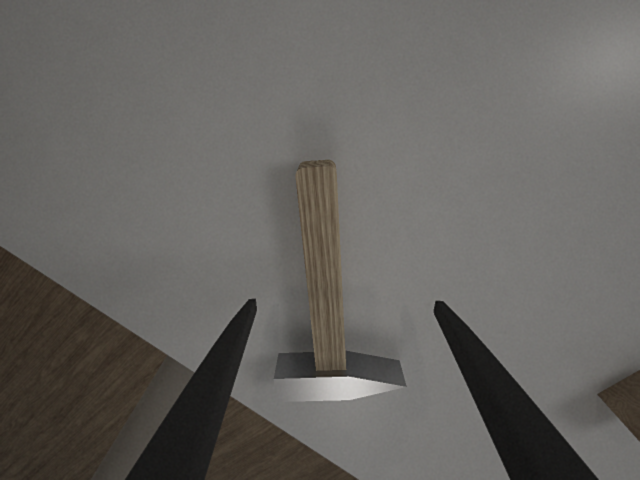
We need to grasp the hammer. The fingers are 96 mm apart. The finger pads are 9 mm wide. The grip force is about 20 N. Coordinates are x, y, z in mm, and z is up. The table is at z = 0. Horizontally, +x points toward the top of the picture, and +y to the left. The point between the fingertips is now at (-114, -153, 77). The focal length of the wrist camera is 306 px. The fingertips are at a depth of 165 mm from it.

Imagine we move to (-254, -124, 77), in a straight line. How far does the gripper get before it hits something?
All the way

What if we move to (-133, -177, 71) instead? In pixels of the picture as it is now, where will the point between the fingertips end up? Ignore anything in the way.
(385, 324)

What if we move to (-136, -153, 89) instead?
(344, 350)
